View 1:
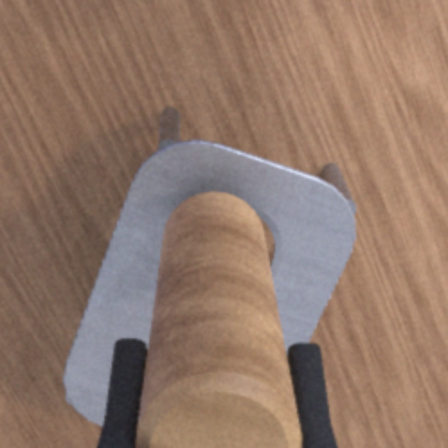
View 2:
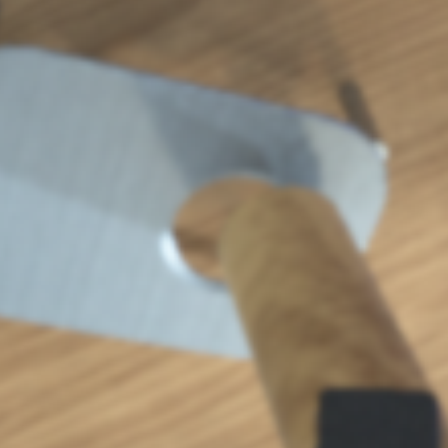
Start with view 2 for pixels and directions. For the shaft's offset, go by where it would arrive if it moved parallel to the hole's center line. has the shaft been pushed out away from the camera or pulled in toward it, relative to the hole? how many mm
pulled in toward the camera, 2 mm

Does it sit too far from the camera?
No.

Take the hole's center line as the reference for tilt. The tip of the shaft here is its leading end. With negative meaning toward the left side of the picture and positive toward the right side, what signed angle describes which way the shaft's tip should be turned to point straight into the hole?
+6°

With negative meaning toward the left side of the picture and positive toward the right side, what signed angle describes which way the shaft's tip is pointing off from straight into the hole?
-6°

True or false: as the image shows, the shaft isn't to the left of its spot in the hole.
True

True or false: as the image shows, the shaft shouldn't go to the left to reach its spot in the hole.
False

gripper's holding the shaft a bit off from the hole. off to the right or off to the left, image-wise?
to the right
